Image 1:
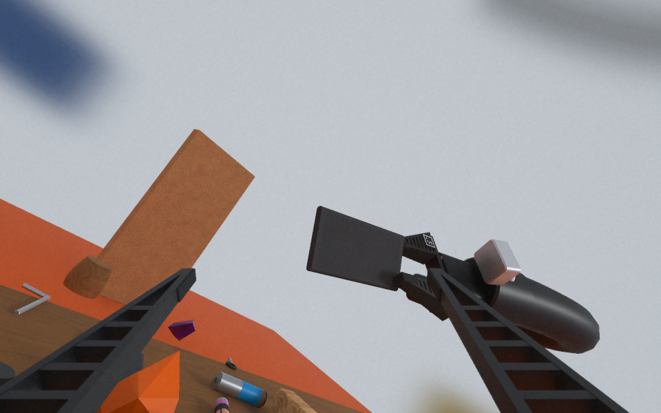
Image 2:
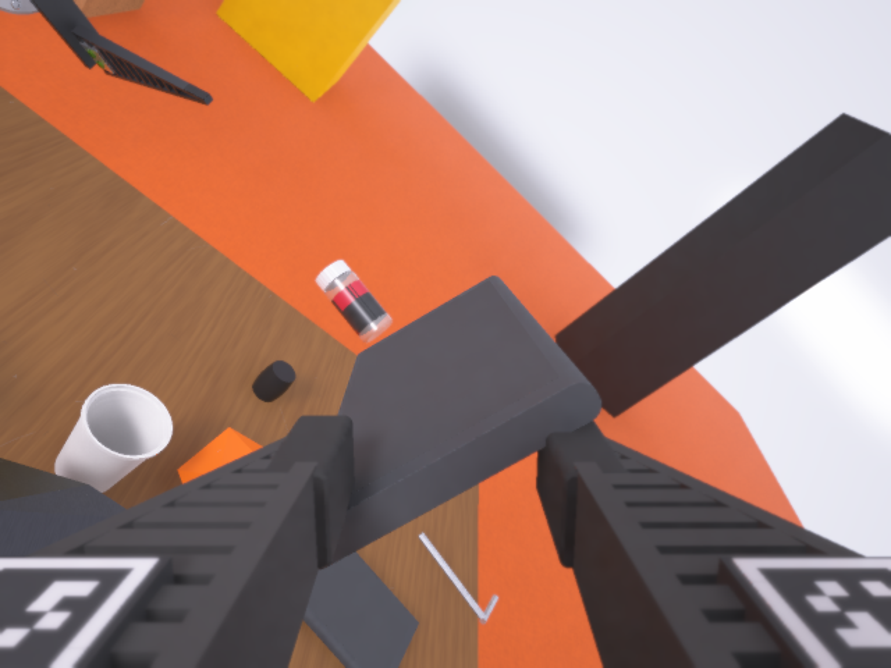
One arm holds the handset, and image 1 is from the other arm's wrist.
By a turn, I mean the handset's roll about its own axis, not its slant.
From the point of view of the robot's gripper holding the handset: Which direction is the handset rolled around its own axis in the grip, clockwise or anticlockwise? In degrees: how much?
30 degrees anticlockwise
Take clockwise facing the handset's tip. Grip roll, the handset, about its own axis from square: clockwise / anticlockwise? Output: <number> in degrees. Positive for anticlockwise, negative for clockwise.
-30
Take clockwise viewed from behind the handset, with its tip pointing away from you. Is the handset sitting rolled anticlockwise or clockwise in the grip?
anticlockwise
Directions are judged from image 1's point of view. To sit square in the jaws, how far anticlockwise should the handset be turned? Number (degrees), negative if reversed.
30
